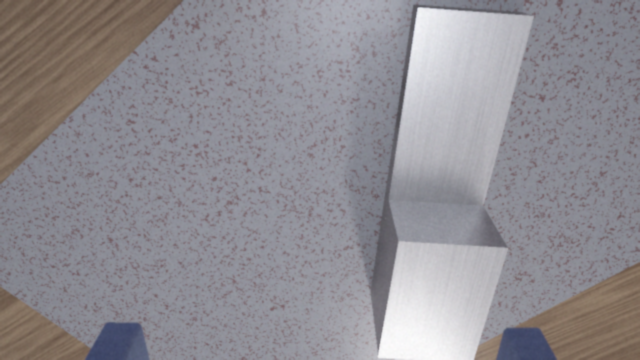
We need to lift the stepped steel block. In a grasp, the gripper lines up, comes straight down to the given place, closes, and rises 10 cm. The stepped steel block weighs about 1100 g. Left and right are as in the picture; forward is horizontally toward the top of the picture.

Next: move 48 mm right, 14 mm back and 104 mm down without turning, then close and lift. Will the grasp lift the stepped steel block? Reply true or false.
false

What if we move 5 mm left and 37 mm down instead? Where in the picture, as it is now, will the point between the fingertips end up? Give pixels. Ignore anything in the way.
[303, 234]
